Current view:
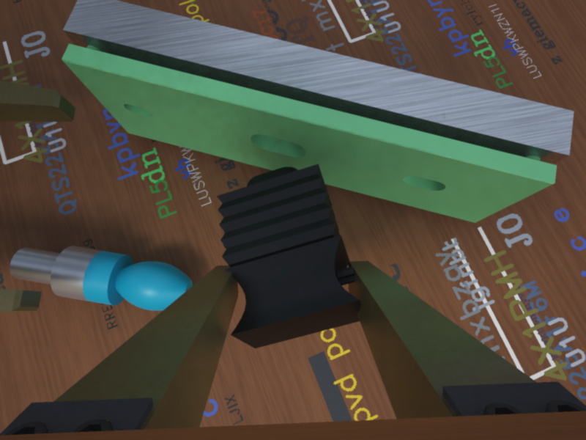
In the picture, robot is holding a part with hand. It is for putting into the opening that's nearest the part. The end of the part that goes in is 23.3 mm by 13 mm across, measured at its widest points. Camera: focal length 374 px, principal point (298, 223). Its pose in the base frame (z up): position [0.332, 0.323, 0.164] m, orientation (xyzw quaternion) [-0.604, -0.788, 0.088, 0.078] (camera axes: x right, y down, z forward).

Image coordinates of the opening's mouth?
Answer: (278, 146)
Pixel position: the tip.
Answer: (273, 180)
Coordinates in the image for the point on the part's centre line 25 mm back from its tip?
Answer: (284, 232)
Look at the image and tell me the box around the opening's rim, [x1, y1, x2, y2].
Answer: [250, 134, 306, 157]
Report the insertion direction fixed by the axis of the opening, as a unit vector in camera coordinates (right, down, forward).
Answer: [0.26, -0.94, 0.23]
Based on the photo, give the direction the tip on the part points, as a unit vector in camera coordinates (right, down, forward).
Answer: [-0.18, -0.83, 0.52]
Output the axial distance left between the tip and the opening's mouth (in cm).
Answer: 1.5
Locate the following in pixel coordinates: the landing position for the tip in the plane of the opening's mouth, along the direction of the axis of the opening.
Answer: (283, 148)
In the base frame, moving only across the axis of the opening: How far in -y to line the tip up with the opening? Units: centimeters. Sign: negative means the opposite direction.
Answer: 0.2
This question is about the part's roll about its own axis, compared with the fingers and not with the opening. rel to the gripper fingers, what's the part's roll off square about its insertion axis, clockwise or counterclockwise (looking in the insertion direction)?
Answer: counterclockwise
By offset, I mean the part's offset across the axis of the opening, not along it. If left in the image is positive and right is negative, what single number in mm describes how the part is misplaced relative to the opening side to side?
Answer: -2 mm
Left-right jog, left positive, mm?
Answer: 2 mm
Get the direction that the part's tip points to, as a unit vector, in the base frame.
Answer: [-0.85, -0.41, -0.31]
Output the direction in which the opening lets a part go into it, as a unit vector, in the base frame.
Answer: [-1.00, 0.00, 0.00]
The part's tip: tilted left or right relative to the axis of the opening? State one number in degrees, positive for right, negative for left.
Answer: -21
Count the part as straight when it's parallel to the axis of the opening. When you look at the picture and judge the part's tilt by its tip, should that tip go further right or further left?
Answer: The tip should go further right.
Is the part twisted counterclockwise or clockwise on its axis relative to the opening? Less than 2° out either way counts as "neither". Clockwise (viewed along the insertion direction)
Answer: Counterclockwise
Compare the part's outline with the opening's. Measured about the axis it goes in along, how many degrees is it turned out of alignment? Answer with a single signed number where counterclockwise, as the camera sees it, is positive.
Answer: +16 degrees
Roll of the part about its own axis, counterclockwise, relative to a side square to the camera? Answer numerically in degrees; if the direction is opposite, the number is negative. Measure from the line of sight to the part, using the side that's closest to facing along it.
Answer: 11
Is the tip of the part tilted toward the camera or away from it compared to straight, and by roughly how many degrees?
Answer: Away from the camera, 23°
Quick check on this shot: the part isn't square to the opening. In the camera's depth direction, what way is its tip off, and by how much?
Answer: Away from the camera, 23°
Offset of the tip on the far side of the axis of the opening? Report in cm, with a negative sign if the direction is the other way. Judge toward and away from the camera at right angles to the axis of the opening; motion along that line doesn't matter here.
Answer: 0.1
